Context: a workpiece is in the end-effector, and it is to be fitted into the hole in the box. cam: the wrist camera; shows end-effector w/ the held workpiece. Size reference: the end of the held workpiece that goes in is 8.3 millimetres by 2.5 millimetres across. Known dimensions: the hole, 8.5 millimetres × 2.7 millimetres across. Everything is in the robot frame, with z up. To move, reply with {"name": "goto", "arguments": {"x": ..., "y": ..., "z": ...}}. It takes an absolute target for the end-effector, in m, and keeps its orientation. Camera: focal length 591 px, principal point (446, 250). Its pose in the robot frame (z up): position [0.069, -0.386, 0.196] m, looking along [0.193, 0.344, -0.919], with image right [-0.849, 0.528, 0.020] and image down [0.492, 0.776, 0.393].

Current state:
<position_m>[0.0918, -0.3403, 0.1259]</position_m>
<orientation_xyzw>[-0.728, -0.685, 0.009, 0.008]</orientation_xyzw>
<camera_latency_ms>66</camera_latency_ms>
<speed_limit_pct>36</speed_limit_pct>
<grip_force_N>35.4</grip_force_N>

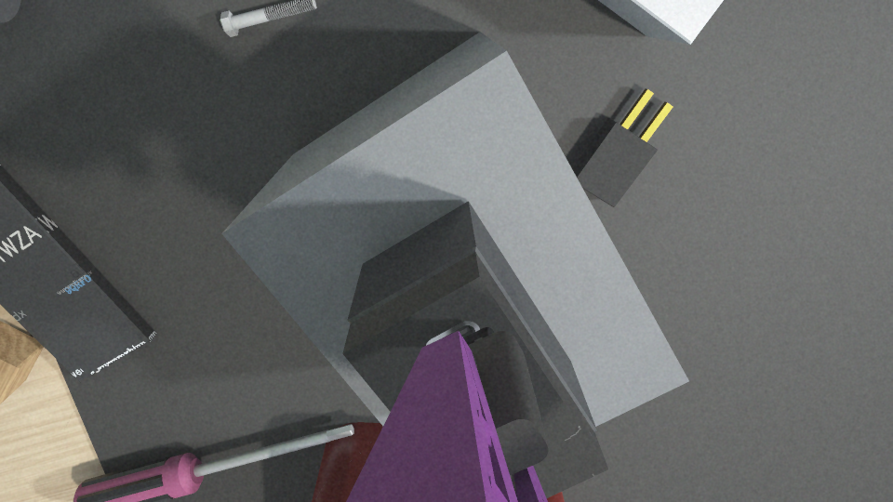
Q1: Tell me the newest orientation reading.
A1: [-0.728, -0.685, 0.009, 0.008]
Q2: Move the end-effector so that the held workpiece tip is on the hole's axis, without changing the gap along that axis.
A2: {"name": "goto", "arguments": {"x": 0.0950, "y": -0.3405, "z": 0.1259}}
